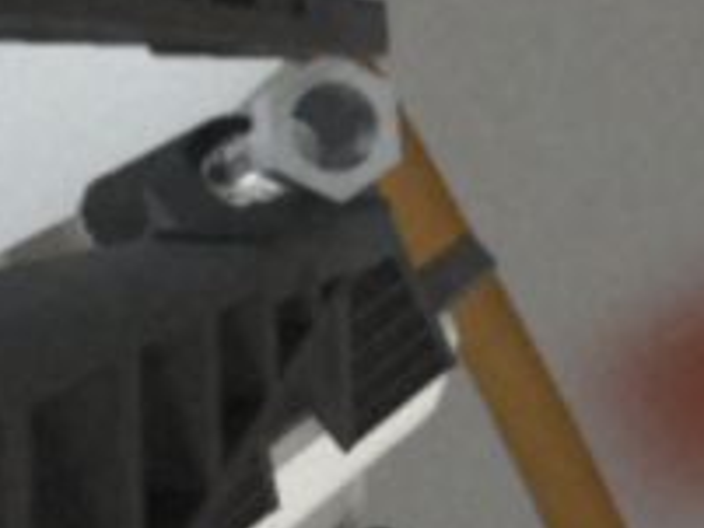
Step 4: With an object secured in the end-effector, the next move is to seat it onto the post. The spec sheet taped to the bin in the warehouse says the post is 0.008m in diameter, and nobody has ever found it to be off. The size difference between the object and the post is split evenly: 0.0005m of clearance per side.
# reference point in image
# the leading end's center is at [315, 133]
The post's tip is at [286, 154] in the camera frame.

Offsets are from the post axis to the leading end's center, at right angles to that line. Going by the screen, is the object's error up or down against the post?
The error is up on the screen.
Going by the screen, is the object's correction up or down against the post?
The correction is down on the screen.
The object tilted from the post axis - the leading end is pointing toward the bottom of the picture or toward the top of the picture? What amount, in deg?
0 degrees
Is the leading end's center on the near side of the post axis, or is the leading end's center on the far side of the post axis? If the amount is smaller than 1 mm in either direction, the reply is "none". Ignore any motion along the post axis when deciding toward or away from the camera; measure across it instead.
far side
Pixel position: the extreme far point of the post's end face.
[319, 142]
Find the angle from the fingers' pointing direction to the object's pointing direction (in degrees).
38 degrees
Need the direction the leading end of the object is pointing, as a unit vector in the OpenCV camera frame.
[-0.30, 0.15, 0.94]
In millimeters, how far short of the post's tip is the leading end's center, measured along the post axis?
7.0 mm
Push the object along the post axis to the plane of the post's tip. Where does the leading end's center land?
[296, 140]
